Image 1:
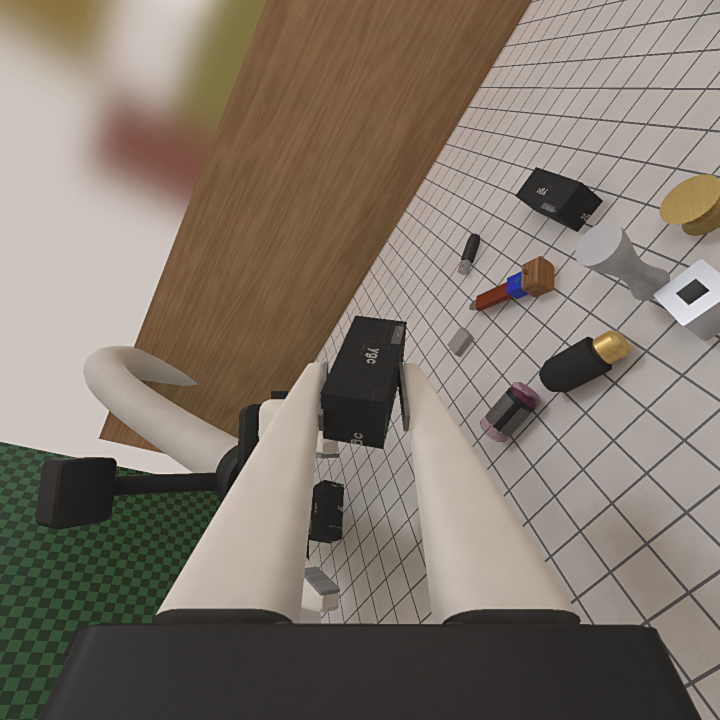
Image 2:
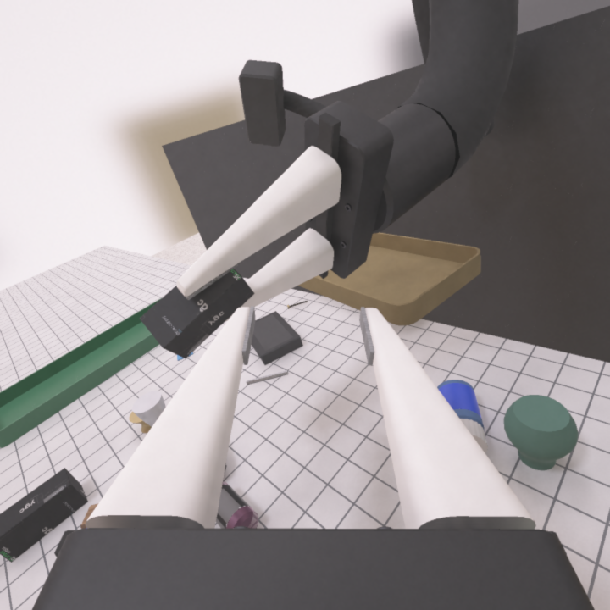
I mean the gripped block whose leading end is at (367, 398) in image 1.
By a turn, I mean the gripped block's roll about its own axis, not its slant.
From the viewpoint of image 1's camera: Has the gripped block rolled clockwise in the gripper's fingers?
Yes

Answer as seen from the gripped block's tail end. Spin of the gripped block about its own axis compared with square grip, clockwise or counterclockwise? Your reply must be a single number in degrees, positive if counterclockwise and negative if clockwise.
-12.8

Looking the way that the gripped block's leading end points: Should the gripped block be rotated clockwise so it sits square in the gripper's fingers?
No
